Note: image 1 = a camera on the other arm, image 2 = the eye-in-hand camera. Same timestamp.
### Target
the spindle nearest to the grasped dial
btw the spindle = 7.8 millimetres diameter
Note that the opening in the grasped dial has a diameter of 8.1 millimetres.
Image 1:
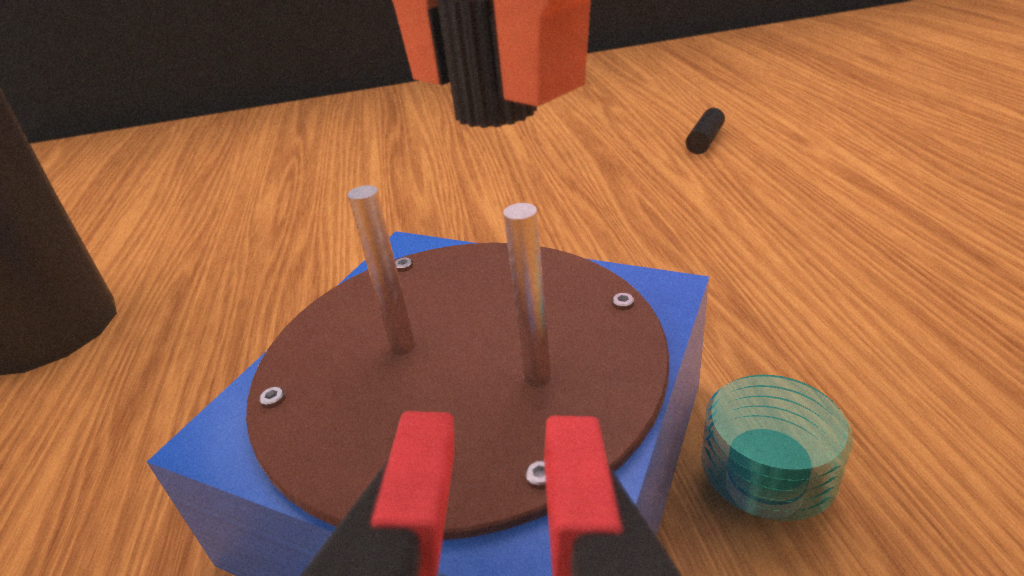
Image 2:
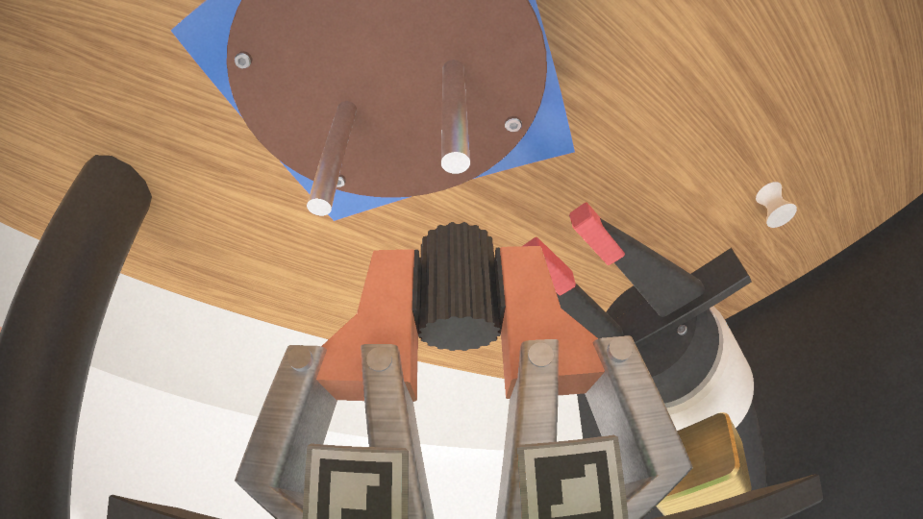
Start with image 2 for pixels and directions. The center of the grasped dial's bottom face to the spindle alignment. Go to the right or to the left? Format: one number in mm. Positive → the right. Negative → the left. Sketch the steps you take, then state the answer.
Leading end at (457, 245), spindle at (455, 163)
Gap along the axis ≈ 24.7 mm
Pushed straight on, it lands at (455, 173)
Its miss has a component of 0.5 px to the left
Scale that way ≈ 3.7 px/mm
Offset = 0.5 / 3.7 = 0.1 mm
So: 0.1

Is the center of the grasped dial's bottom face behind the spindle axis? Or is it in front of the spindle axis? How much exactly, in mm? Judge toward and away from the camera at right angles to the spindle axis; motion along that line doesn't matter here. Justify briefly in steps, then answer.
Image 2: leading end at (457, 245), spindle at (455, 163)
Image 1: leading end at (496, 112), spindle at (520, 210)
Let g be the gap along the axis, d the offset away from image 2's camera, and s the offset to the right in image 2
s ≈ -0.1 mm
In image 2 it looks 19.2 mm out along the axis: 0.66 g + 0.75 d = 19.2
In image 1 it looks 20.7 mm out along the axis: 0.88 g - 0.33 d - 0.34 s = 20.7
Solving: g = 24.9 mm, d = 3.7 mm
So: behind, 3.7 mm
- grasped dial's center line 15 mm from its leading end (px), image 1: (487, 37)
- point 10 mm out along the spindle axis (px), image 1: (515, 171)
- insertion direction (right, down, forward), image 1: [0.10, 0.81, 0.57]
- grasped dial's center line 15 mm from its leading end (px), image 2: (458, 301)
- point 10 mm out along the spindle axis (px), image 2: (456, 189)
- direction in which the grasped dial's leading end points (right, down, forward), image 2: [-0.03, -0.82, 0.58]
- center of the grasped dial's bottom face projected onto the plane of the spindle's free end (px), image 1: (508, 217)
